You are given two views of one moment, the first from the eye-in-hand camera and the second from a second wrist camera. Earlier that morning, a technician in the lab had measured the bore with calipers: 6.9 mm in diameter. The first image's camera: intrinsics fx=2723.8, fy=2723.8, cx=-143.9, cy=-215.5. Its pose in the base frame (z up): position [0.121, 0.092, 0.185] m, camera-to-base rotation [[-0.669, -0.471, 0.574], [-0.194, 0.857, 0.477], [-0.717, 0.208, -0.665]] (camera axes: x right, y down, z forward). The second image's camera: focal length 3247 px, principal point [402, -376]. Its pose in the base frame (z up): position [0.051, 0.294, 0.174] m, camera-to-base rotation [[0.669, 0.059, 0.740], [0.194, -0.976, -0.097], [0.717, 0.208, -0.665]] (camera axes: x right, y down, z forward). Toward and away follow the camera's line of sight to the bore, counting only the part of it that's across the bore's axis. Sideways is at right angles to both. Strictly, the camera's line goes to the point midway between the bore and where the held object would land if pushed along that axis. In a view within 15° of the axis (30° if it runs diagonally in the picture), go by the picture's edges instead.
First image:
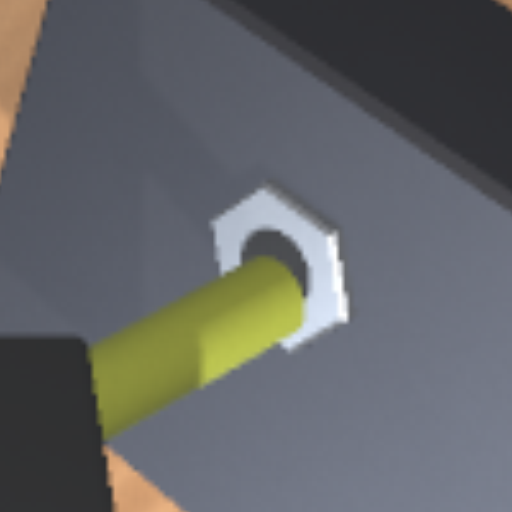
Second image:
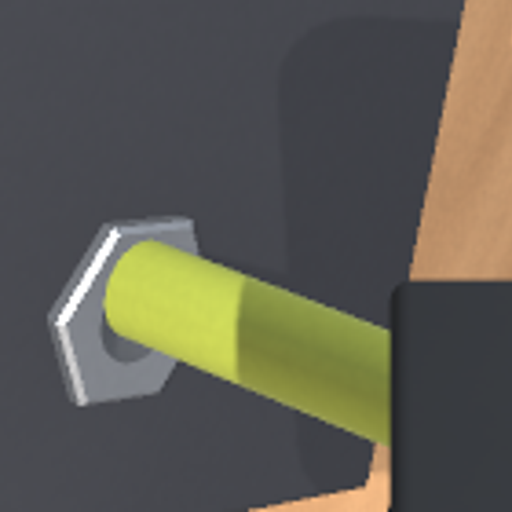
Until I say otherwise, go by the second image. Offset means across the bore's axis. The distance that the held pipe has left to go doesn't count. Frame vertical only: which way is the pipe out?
Toward the top

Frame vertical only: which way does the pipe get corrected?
Toward the bottom

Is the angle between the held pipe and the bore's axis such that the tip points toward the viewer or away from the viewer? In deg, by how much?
0.0 deg

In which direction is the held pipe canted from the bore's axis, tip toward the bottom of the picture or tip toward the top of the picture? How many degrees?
4.0 deg down

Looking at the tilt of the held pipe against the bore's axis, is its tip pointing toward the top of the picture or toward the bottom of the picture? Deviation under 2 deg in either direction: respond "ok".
down

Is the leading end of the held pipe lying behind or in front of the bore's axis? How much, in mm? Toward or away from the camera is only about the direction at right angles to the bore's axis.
2 mm in front

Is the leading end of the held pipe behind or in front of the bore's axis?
in front

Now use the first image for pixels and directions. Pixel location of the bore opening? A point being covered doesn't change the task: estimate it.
[275, 269]

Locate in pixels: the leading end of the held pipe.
[272, 295]

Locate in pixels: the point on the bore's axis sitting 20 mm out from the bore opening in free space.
[111, 356]

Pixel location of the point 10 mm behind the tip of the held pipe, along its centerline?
[189, 342]

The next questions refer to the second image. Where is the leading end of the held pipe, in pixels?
[141, 288]

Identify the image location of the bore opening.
[139, 314]

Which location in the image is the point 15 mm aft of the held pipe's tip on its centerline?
[302, 353]

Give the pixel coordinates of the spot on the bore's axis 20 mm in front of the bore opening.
[347, 423]

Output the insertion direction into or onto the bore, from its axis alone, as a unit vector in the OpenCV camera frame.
[-0.72, -0.21, 0.67]

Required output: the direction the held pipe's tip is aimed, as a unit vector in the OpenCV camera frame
[-0.75, -0.15, 0.65]

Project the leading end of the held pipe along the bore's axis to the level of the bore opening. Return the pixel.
[137, 286]

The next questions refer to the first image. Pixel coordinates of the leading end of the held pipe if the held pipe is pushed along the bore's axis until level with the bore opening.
[275, 294]

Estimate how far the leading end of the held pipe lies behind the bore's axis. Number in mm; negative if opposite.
1

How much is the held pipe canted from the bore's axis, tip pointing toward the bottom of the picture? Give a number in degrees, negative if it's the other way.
-0.6
